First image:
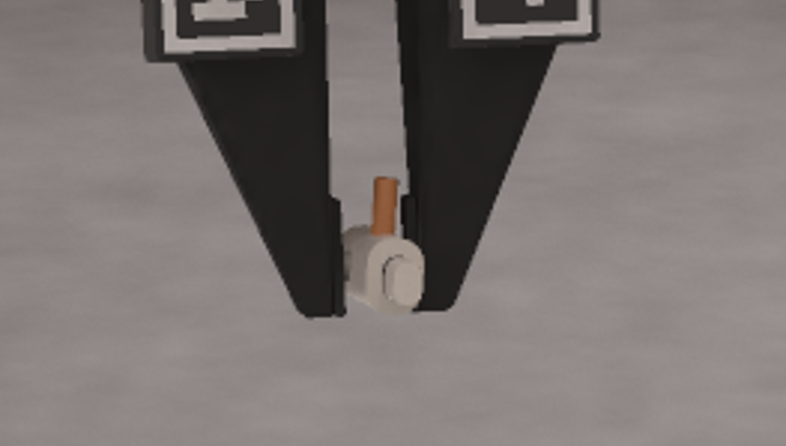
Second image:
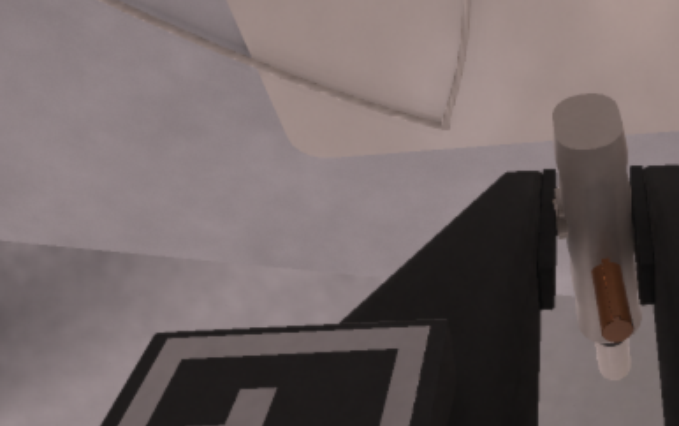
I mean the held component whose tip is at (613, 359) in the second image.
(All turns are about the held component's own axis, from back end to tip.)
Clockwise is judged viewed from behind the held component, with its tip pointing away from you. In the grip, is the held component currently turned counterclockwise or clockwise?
Counterclockwise
